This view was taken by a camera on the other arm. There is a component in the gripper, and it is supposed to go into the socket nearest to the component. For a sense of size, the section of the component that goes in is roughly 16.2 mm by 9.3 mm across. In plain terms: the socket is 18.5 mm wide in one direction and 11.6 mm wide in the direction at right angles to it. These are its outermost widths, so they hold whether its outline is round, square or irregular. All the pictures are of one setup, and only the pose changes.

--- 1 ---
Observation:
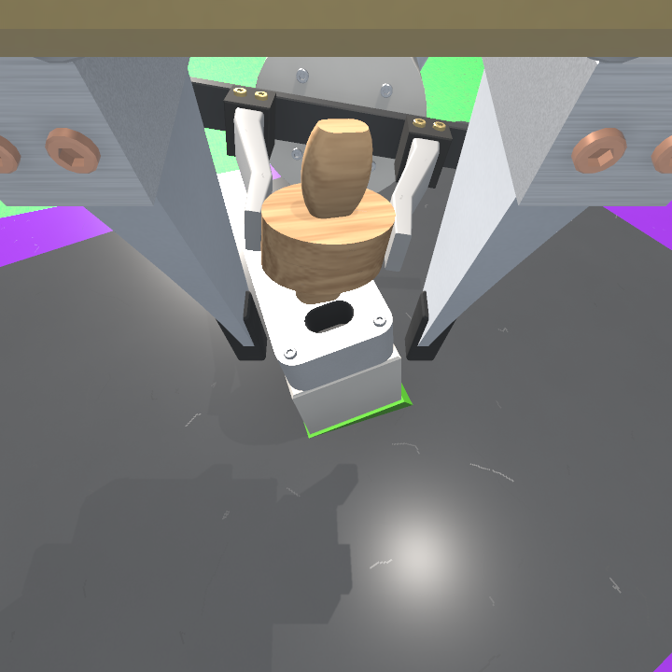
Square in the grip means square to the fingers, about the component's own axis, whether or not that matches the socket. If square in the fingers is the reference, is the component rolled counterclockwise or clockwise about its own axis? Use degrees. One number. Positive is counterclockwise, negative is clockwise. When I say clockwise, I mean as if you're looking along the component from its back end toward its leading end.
+25
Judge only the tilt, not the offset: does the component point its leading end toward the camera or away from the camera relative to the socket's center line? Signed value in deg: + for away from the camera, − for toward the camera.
-4
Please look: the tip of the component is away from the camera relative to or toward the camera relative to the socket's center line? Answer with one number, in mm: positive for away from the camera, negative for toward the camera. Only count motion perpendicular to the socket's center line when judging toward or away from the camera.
-2.0
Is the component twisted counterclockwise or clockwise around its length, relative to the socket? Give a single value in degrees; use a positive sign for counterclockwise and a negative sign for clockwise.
+3
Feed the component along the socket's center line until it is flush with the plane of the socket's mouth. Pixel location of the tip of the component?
[325, 321]

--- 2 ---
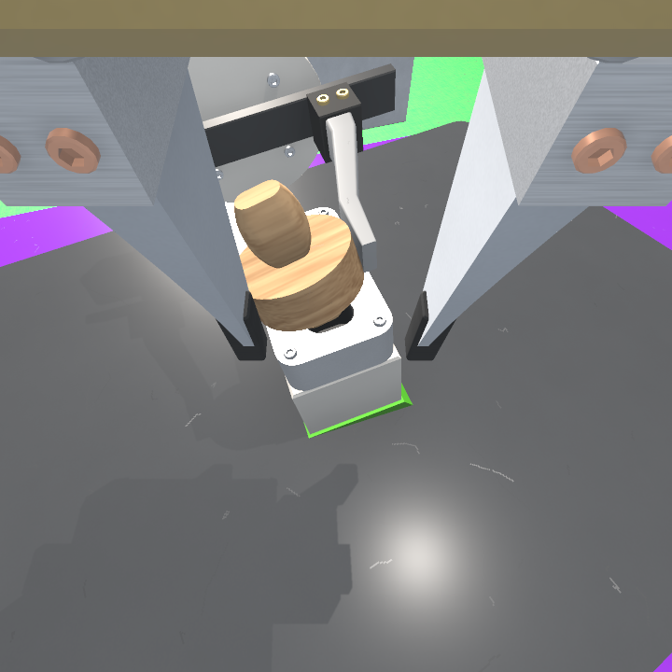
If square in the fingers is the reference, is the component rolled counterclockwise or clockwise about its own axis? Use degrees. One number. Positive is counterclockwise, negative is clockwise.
0
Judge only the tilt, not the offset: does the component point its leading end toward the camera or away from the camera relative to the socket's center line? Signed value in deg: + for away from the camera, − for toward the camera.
0
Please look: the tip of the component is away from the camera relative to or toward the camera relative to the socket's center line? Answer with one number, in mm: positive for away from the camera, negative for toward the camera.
-1.1
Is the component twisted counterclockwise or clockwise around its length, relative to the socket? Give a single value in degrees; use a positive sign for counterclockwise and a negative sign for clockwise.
0
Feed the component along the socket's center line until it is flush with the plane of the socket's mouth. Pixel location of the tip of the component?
[324, 319]

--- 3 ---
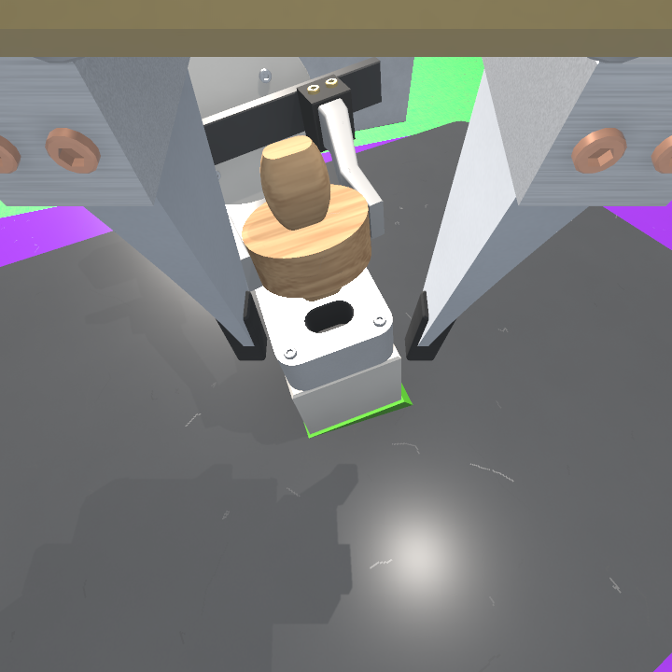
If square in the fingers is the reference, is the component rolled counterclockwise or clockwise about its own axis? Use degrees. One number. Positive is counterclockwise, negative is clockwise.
-6
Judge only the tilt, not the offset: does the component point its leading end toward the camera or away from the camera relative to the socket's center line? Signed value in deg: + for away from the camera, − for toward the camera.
0
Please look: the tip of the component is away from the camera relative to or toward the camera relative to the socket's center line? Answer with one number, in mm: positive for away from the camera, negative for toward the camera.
+5.8
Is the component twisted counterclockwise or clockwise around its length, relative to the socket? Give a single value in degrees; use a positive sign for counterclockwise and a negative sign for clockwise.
-1
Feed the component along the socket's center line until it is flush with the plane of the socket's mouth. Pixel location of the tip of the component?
[325, 305]
